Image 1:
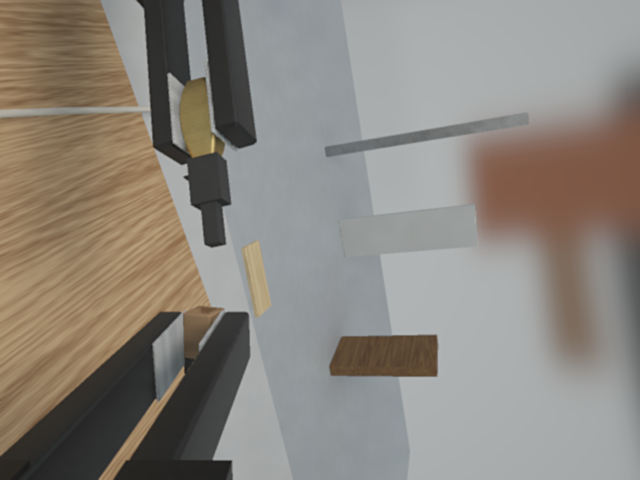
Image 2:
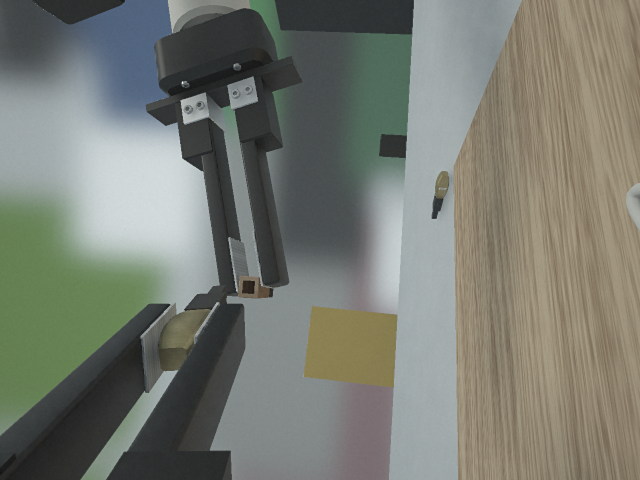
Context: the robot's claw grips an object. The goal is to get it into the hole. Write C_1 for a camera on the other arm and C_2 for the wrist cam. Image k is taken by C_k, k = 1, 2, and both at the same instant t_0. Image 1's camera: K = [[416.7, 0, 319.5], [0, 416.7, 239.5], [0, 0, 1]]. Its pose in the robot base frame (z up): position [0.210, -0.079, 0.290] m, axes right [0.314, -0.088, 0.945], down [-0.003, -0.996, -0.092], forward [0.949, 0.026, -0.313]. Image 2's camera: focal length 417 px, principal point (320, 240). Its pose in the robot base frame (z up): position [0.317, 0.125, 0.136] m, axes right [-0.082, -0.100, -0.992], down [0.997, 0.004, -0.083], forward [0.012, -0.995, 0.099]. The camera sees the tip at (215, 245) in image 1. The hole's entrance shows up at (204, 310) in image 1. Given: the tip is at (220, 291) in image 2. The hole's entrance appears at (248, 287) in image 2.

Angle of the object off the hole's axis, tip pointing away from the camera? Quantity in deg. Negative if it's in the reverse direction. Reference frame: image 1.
-22
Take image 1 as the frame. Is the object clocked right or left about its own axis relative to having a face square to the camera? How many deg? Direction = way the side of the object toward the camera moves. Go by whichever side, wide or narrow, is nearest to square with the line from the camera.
Unclear from this view: probably between 44° left and 16° left. A closer look or another angle would help.
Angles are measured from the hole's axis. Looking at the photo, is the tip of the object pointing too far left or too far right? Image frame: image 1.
It's pointing too far right.
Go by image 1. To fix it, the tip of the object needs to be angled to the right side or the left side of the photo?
It needs to be angled to the left side.
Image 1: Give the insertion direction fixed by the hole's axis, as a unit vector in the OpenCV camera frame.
[-0.02, 0.99, 0.11]
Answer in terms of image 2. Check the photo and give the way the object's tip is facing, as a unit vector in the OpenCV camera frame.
[-0.02, -0.19, 0.98]
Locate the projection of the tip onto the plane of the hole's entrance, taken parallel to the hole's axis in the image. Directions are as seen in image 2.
(241, 290)
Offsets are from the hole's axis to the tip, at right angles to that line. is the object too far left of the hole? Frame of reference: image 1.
no
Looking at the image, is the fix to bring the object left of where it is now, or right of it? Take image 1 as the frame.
The fix is to bring it left.
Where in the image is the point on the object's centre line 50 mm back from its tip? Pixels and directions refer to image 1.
(203, 127)
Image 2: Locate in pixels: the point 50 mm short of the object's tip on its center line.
(191, 333)
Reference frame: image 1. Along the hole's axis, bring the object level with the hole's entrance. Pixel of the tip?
(216, 309)
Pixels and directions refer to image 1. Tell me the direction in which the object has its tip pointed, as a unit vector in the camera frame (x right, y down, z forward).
[0.15, 0.96, -0.23]
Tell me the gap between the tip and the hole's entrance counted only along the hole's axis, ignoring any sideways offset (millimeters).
25.3 mm
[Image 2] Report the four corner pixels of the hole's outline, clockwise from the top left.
(242, 280), (255, 280), (254, 294), (241, 293)
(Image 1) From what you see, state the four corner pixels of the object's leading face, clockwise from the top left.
(204, 245), (219, 241), (226, 245), (211, 248)
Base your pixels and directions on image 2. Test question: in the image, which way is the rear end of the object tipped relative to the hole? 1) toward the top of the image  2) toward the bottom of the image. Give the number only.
2
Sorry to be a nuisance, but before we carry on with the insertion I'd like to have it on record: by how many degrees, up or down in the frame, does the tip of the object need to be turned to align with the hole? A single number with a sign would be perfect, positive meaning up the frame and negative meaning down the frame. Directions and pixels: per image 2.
-18°
